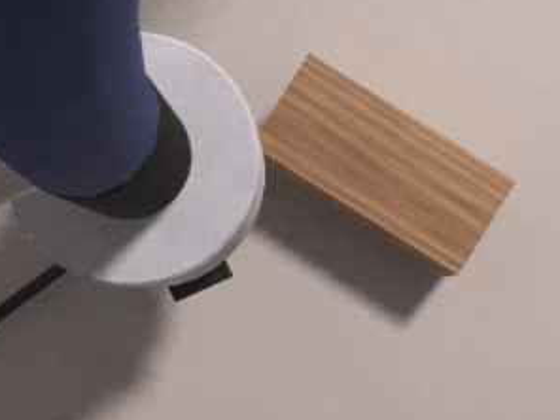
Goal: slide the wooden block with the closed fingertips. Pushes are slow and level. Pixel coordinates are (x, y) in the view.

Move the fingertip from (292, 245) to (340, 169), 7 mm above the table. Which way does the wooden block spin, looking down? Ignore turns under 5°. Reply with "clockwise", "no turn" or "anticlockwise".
clockwise
